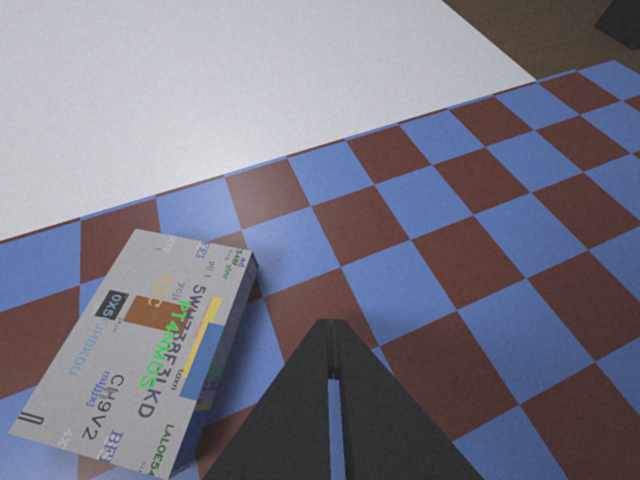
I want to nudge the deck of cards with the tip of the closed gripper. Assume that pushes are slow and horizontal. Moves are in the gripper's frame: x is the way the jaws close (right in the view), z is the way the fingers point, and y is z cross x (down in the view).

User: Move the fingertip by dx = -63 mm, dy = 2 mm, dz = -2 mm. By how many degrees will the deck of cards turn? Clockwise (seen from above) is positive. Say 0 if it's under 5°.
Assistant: 0
